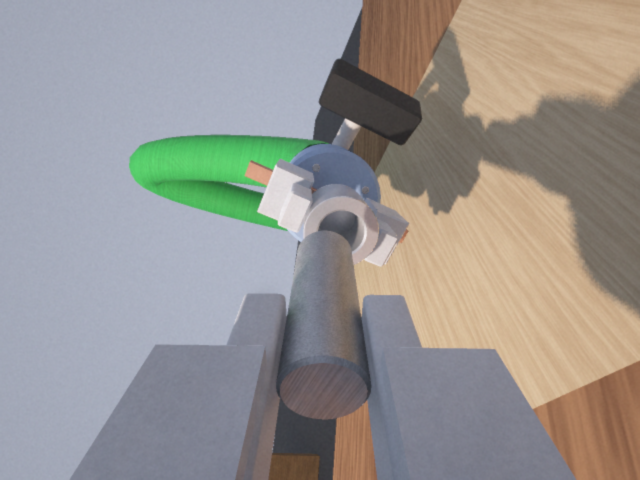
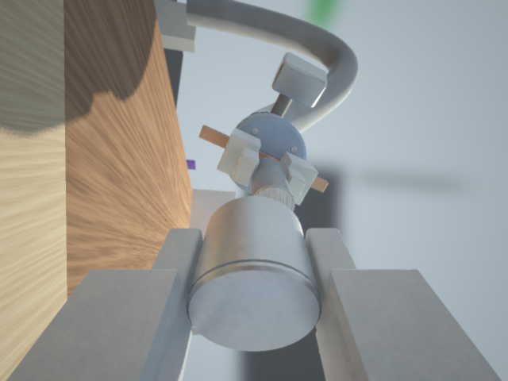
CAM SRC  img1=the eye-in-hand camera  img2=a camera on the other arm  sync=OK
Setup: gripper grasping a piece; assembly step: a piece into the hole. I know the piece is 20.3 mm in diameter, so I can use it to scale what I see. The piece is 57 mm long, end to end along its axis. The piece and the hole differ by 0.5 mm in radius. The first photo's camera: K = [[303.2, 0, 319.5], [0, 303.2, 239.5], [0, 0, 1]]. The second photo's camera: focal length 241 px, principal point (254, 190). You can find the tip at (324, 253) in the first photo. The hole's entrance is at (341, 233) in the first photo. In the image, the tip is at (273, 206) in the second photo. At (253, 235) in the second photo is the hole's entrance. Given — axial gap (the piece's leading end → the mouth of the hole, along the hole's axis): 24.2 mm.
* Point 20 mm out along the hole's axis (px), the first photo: (347, 250)
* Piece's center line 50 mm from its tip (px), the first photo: (323, 365)
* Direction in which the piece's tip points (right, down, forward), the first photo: [0.02, -0.47, 0.88]
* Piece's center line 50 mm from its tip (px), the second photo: (267, 174)
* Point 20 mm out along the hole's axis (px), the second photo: (253, 205)
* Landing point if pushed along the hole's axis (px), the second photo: (277, 242)
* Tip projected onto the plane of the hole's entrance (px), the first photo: (321, 232)
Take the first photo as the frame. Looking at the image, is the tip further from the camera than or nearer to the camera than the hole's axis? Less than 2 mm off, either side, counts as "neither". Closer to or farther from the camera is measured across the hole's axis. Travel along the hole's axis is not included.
Nearer
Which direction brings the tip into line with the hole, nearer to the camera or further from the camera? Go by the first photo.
Further
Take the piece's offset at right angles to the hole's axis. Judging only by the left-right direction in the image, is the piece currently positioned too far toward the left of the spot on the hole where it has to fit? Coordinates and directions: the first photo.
Yes
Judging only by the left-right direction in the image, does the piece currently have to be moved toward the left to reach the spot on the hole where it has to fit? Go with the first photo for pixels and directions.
No
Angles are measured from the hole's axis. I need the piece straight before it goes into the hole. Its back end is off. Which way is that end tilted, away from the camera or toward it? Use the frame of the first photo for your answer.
Away from the camera.
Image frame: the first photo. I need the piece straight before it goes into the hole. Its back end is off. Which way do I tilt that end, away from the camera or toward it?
Toward the camera.
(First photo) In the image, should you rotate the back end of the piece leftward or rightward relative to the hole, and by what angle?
Rightward, 6°
